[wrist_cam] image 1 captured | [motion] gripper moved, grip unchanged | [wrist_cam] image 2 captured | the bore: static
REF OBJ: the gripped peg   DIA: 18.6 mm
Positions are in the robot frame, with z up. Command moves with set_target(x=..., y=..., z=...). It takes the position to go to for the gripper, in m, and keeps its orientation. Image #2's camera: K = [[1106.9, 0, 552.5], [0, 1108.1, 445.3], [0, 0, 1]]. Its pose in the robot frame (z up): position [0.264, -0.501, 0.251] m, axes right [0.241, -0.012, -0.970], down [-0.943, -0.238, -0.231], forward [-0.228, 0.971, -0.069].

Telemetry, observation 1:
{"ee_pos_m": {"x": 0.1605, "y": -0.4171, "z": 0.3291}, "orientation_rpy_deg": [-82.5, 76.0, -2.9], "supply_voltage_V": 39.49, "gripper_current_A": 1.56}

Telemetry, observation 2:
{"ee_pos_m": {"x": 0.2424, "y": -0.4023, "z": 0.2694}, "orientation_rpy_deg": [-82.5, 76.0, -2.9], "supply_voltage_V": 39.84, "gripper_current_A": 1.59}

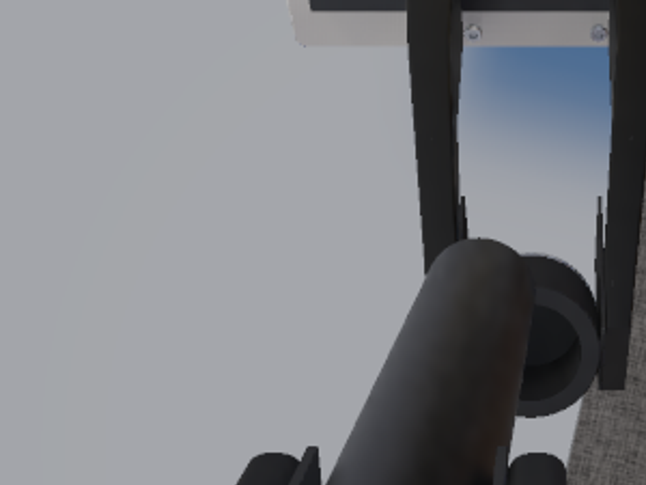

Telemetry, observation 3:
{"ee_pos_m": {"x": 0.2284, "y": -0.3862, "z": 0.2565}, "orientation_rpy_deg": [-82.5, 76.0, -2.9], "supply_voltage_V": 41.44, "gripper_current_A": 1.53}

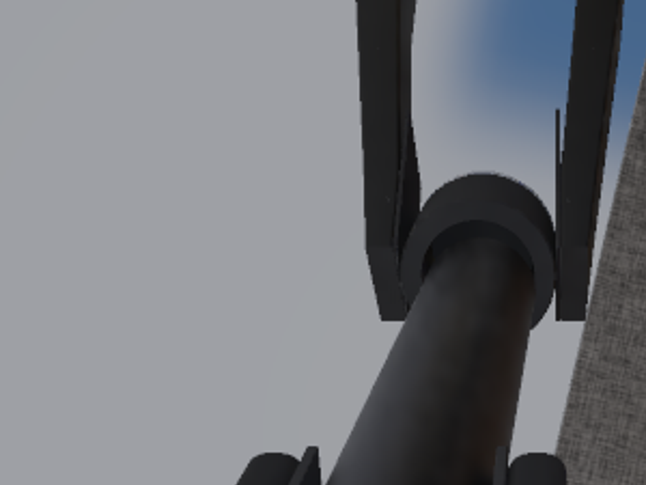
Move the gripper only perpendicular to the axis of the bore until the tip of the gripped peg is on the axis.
set_target(x=0.2267, y=-0.3859, z=0.2575)

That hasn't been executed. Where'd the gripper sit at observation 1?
{"x": 0.1605, "y": -0.4171, "z": 0.3291}
